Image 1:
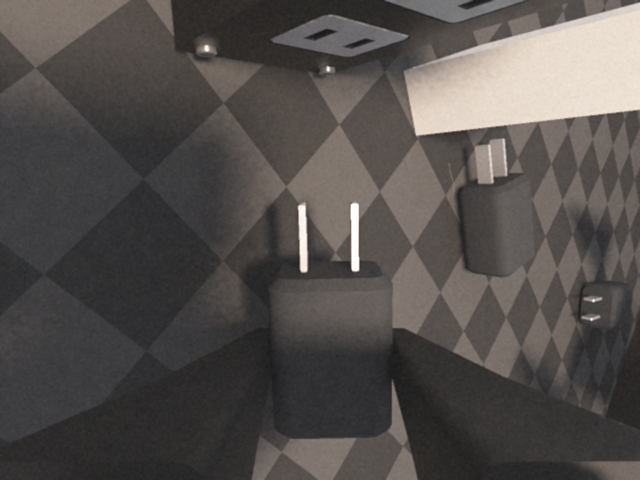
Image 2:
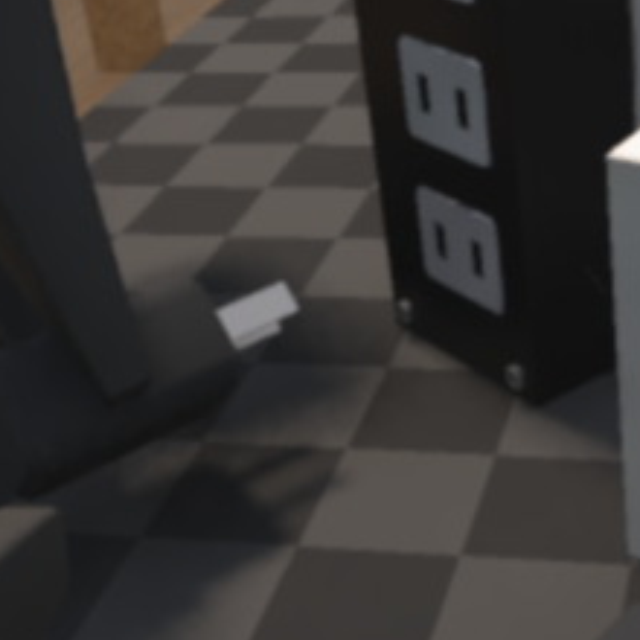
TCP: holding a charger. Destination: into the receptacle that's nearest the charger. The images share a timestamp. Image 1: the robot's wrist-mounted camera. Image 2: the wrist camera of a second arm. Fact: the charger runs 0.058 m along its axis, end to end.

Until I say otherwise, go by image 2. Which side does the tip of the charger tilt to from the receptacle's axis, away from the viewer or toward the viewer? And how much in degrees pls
toward, 1°
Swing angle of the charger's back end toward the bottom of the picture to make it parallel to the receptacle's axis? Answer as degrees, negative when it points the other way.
-2
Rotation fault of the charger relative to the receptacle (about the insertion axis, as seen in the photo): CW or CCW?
CCW
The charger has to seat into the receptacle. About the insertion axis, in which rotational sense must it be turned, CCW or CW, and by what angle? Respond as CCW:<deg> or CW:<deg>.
CW:41
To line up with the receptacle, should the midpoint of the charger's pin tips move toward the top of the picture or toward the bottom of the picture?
down
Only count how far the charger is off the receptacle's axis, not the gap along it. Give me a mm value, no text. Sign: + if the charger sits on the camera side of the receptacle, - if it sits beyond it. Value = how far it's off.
-5.1
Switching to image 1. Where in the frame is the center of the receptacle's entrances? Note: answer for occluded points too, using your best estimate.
[340, 39]
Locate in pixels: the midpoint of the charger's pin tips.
[328, 202]
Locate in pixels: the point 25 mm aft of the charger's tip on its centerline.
[330, 299]
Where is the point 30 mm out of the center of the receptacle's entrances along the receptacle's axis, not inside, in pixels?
[344, 165]
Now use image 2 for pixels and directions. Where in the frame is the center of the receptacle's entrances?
[458, 249]
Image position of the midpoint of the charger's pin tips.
[282, 306]
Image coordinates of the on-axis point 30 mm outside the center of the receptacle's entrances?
[337, 301]
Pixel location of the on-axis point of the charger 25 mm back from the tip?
[167, 358]
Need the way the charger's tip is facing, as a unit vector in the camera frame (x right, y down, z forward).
[0.75, -0.37, 0.55]
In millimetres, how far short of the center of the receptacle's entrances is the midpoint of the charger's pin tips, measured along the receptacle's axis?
38.9 mm
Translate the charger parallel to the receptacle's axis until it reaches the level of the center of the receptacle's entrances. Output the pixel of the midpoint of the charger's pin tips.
[441, 239]
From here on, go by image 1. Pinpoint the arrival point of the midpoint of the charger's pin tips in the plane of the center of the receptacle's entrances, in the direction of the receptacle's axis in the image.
[321, 34]
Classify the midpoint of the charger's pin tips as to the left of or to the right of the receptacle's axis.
left
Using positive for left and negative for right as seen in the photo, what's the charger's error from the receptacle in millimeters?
+4.3 mm
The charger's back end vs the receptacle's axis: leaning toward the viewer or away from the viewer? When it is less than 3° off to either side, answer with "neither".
neither
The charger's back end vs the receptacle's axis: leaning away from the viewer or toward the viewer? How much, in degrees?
away, 2°
